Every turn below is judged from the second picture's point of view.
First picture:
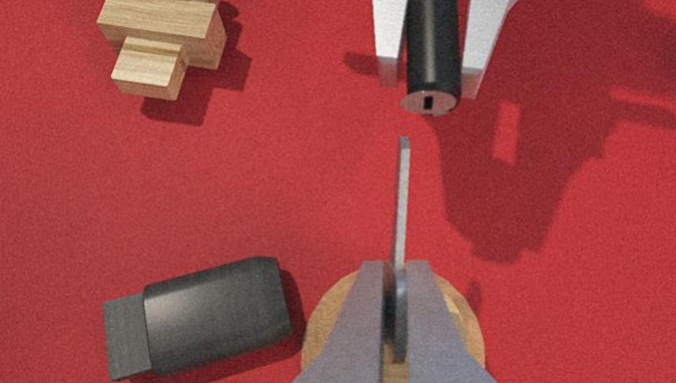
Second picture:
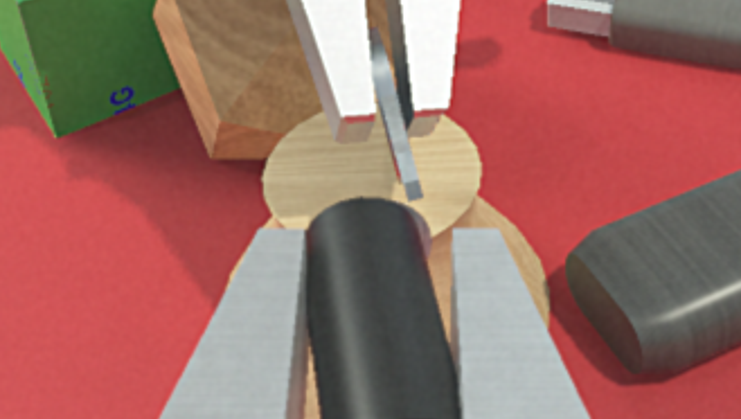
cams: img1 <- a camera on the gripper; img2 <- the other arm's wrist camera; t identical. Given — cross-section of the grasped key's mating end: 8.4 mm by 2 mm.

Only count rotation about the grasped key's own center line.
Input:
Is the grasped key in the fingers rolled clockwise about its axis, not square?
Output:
No
